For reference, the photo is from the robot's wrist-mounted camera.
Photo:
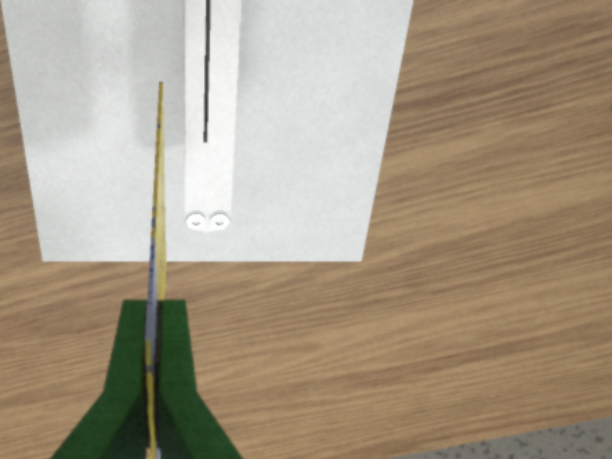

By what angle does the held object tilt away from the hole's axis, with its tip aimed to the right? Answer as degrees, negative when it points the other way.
0

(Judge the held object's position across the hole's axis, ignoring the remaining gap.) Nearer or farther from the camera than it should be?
farther

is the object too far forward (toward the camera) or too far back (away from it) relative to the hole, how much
too far back, 22.2 mm
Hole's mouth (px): [207, 52]
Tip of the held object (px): [163, 176]
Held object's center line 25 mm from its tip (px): [160, 236]
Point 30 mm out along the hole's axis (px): [209, 111]
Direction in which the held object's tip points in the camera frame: [0.00, -0.71, 0.71]

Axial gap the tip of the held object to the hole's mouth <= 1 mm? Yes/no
No
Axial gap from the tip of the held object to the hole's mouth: 24.2 mm
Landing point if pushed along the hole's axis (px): [164, 127]
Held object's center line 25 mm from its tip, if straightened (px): [161, 237]
